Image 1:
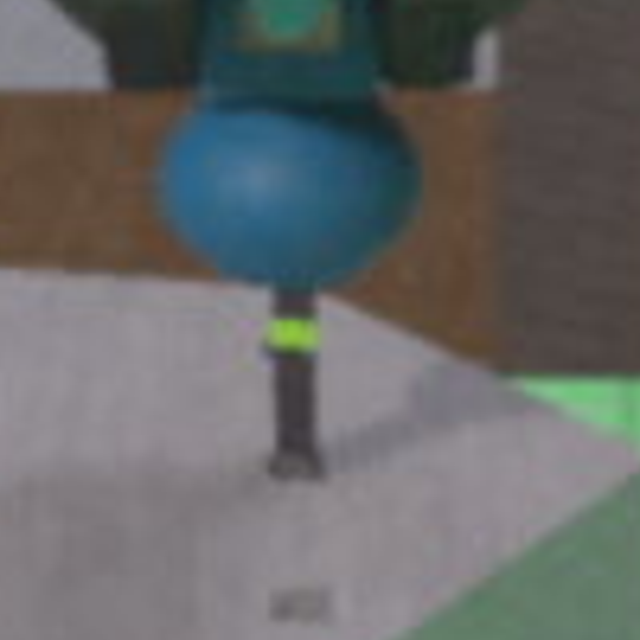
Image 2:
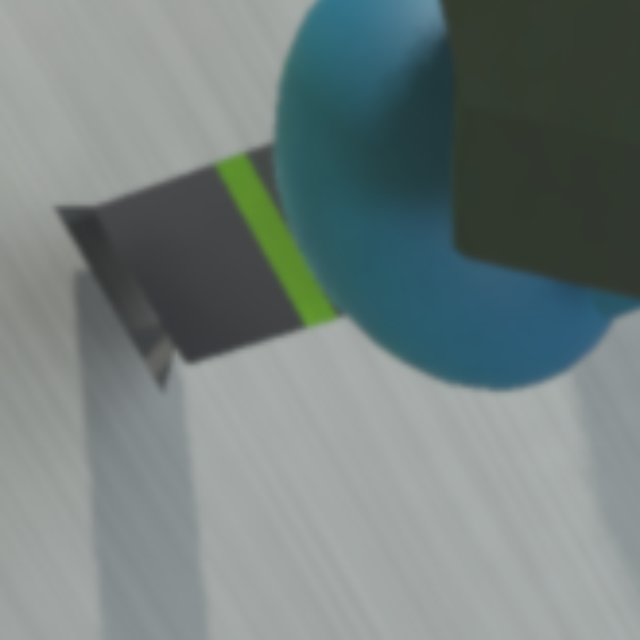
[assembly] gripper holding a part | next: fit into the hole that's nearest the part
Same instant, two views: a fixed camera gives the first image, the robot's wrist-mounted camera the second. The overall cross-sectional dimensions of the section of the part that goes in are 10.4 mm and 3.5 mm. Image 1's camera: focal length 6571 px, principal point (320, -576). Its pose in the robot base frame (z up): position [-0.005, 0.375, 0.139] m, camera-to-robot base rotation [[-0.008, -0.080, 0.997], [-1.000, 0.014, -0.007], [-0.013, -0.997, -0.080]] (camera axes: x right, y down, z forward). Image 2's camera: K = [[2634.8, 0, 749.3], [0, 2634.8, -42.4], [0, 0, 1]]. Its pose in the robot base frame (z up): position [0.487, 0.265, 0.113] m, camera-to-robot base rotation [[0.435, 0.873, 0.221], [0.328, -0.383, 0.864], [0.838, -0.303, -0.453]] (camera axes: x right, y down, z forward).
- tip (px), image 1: (295, 444)
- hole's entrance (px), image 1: (295, 466)
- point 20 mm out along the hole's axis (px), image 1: (292, 222)
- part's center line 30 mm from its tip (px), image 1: (290, 78)
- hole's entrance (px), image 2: (130, 280)
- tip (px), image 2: (154, 272)
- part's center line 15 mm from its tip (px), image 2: (363, 201)
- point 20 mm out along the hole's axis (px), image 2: (410, 185)
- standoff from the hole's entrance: 1.8 mm
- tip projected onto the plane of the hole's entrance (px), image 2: (130, 280)
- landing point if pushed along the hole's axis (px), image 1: (295, 466)
